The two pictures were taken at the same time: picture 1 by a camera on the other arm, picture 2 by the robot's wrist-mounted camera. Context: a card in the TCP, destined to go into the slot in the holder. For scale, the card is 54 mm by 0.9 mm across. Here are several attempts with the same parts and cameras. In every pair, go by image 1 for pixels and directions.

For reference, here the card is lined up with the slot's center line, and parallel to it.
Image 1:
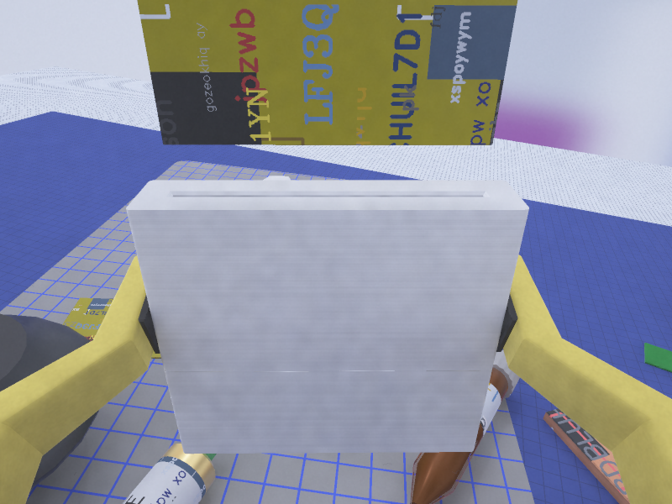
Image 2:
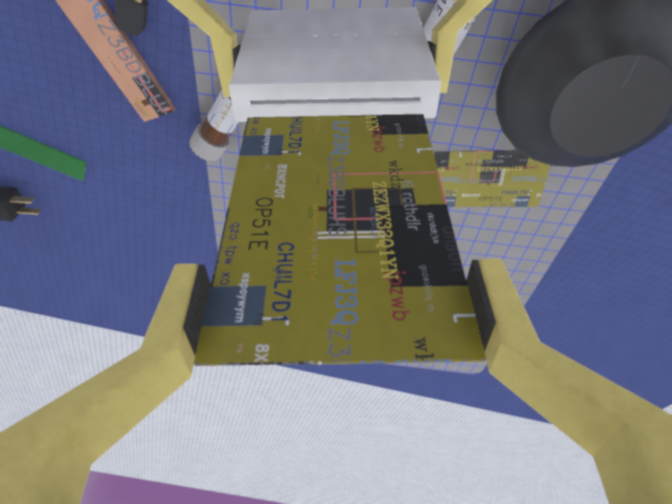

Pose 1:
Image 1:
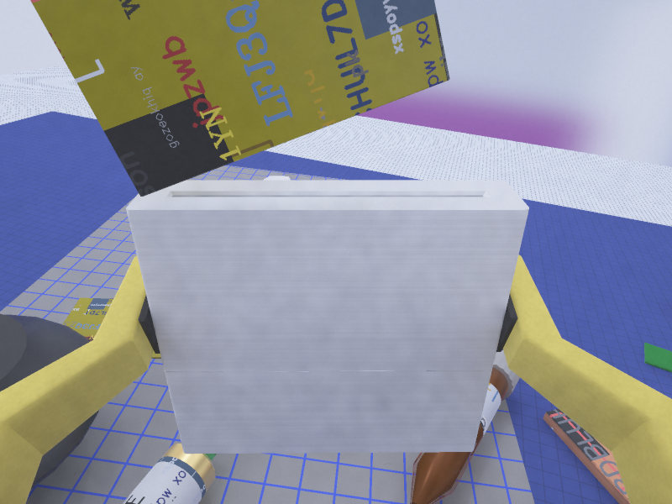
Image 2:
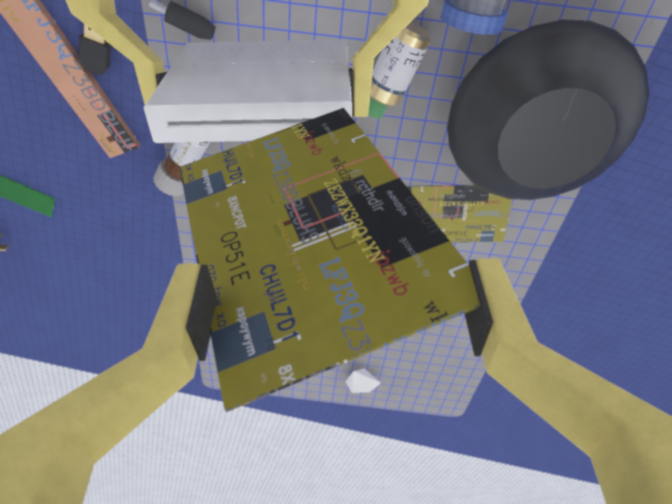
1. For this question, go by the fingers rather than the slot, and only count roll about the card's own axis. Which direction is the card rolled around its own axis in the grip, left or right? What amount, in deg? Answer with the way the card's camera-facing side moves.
right, 11 deg
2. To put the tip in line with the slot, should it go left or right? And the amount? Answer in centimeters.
right, 0.52 cm
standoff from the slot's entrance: 0.99 cm

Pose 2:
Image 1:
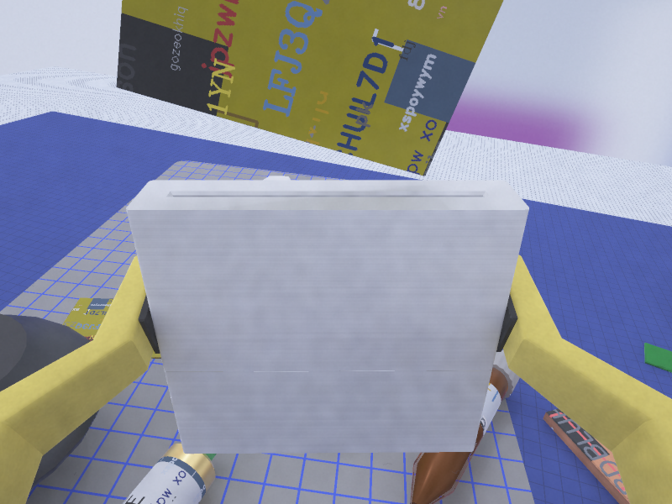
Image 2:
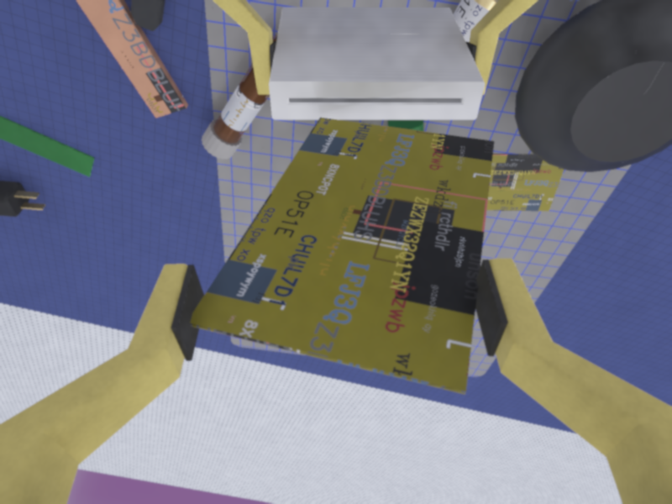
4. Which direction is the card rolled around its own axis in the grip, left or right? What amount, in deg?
0 deg
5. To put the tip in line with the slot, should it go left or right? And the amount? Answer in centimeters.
right, 0.81 cm
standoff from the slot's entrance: 0.92 cm

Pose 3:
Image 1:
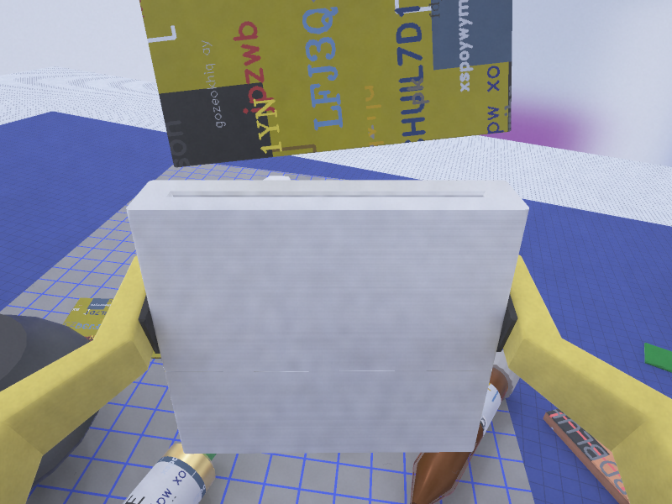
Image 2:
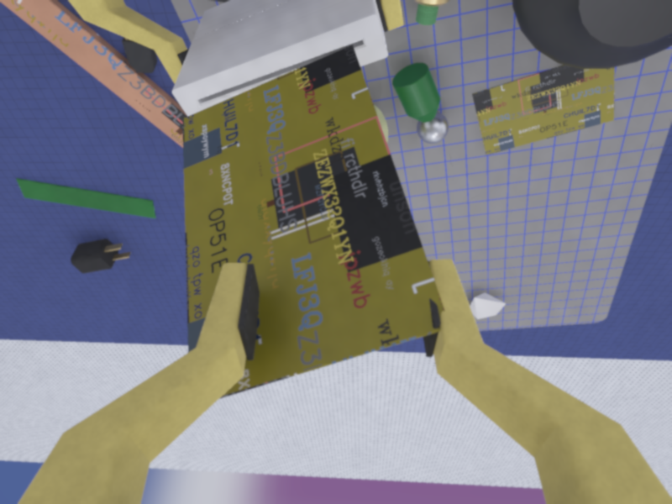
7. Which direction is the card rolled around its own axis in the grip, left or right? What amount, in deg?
right, 18 deg
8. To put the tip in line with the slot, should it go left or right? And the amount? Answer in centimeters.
left, 0.20 cm
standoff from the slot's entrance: 0.88 cm

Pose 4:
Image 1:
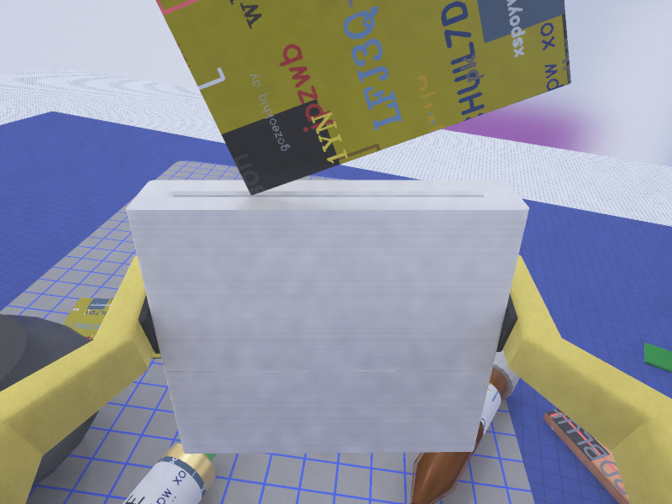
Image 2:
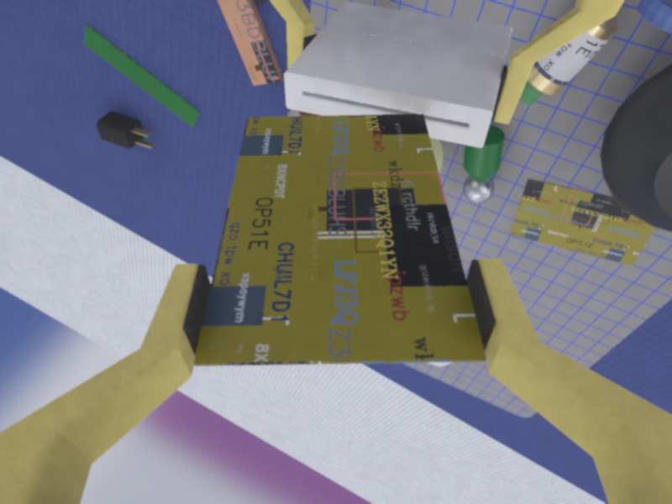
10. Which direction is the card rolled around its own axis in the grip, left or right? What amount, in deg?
0 deg
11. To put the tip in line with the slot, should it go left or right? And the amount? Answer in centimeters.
left, 1.22 cm
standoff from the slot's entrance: 0.95 cm

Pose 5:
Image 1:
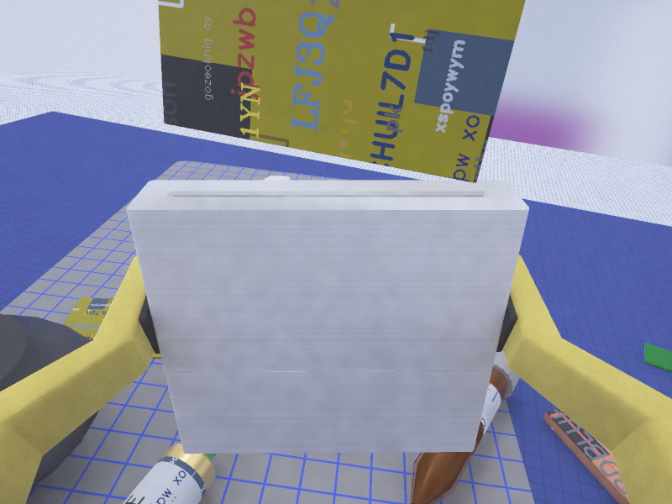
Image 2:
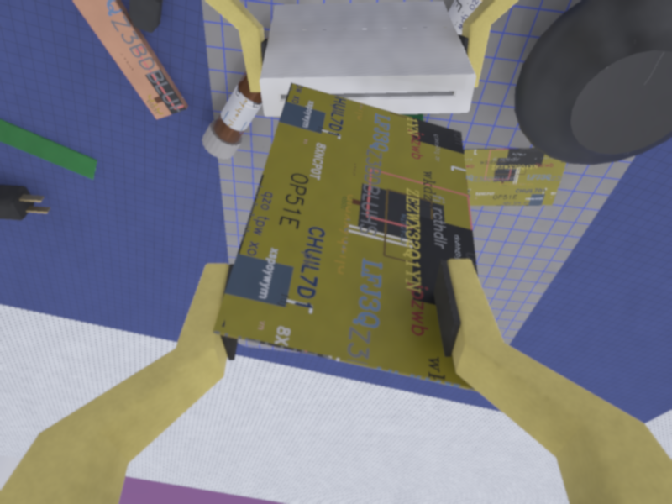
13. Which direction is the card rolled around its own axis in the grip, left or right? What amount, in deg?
left, 15 deg
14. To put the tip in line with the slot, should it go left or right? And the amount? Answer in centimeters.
right, 0.28 cm
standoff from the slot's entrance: 0.76 cm
